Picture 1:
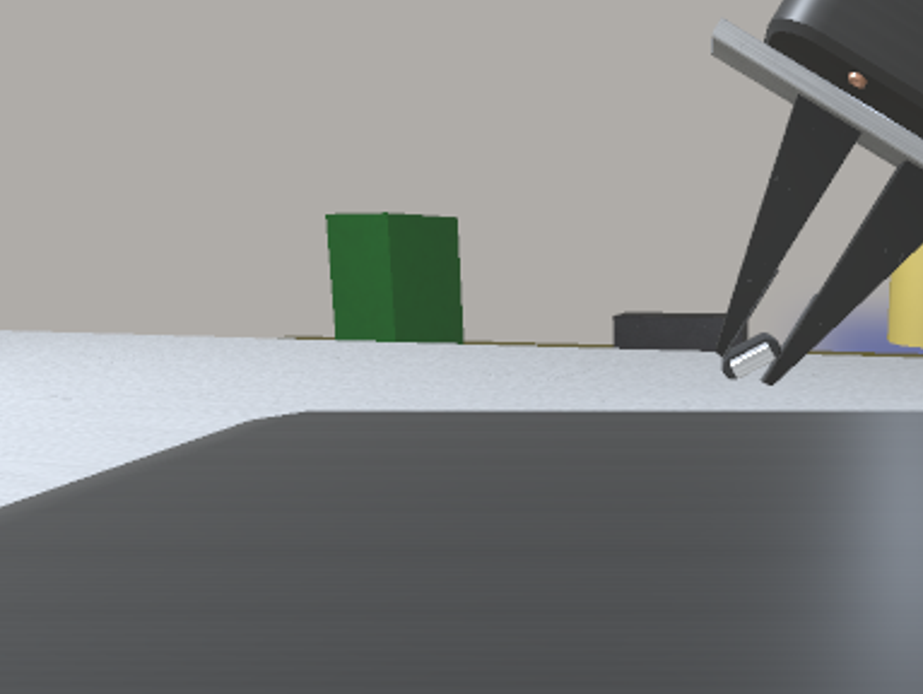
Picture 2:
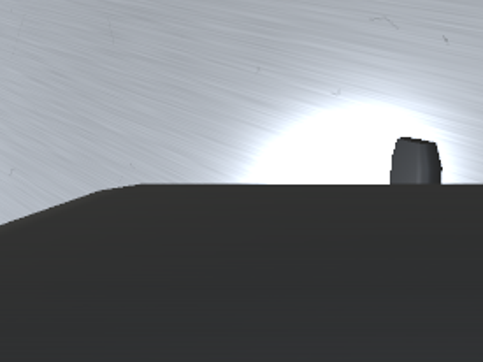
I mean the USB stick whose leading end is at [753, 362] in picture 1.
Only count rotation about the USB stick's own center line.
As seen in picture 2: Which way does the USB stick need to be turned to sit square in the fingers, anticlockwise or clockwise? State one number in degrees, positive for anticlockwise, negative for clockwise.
-30
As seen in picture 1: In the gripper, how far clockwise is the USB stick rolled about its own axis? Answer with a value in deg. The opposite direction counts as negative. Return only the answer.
30
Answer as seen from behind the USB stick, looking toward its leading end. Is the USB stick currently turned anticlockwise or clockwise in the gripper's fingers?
Anticlockwise
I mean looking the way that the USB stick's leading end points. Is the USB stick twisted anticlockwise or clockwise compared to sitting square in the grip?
Anticlockwise
